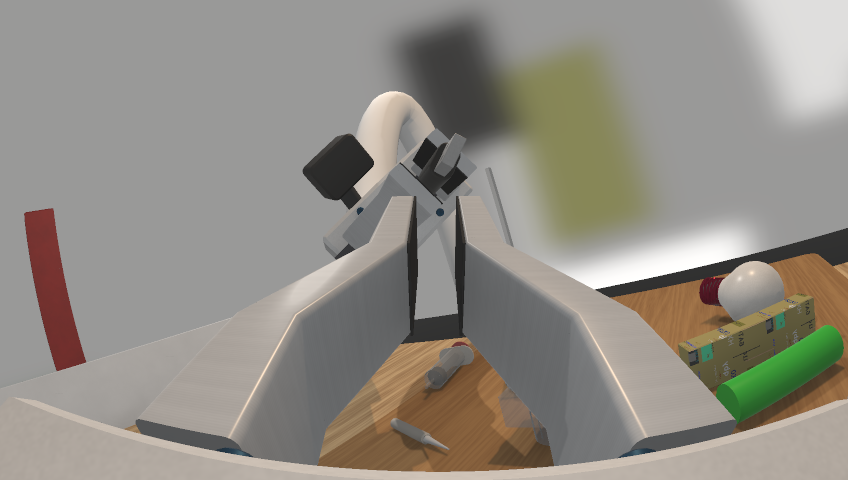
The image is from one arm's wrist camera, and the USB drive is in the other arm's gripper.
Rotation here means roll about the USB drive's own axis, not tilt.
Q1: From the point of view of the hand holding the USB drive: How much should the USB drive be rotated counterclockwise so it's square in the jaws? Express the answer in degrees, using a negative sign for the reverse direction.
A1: 18
